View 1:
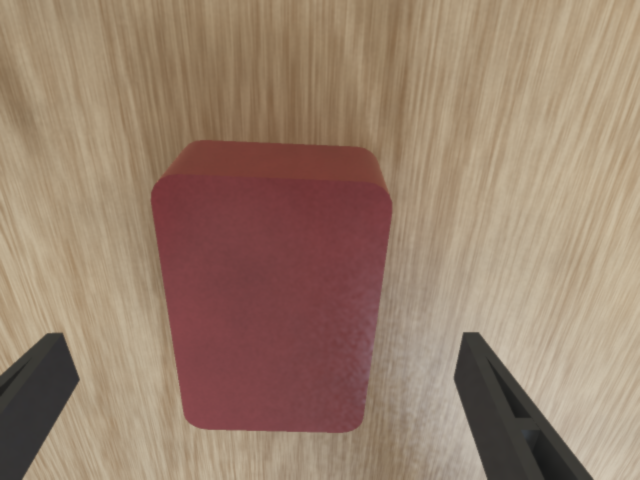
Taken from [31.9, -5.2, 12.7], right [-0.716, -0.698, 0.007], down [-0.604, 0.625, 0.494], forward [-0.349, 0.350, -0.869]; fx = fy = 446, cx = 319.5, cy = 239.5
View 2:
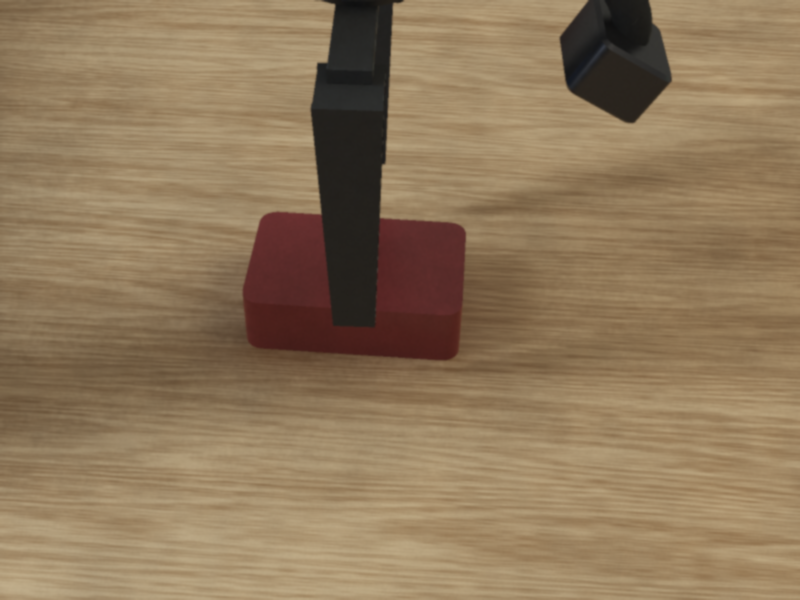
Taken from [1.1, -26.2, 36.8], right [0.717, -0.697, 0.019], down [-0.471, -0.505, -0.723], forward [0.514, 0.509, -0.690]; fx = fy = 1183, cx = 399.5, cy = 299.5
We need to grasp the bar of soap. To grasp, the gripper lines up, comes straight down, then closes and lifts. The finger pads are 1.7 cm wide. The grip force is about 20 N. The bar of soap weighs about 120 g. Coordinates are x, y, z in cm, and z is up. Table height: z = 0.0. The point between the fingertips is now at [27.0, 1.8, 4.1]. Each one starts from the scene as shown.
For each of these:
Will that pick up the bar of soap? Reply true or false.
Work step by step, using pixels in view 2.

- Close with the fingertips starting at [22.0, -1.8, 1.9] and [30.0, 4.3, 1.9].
Open fingertips: [330, 376] and [373, 216]
Their height above the table: 1.9 cm
Way in: clear.
The fingers overlap it by 0.8 cm from their tips.
Width at the pads: 5.9 cm
Once gripped, the pads press on it head-on.
Weight: about 120 g
Center of mass: [357, 284], 0.0 cm horizontally from the middle of where it's gripped
The pads can hold that.
Answer: true

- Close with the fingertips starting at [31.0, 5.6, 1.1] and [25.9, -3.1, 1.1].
Open fingertips: [369, 209] and [423, 359]
Their height above the table: 1.1 cm
Way in: clear.
The fingers overlap it by 1.7 cm from their tips.
Width at the pads: 6.5 cm
Once gripped, the pads press on it about 10° from head-on.
Weight: about 120 g
Center of mass: [357, 284], 1.8 cm horizontally from the middle of where it's gripped
The pads can hold that.
Answer: true

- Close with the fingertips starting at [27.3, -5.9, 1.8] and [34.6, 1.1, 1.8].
Open fingertips: [497, 365] and [491, 208]
Their height above the table: 1.8 cm
Way in: clear.
Between the pads: nothing. They close 0.4 cm to the side of it.
Answer: false
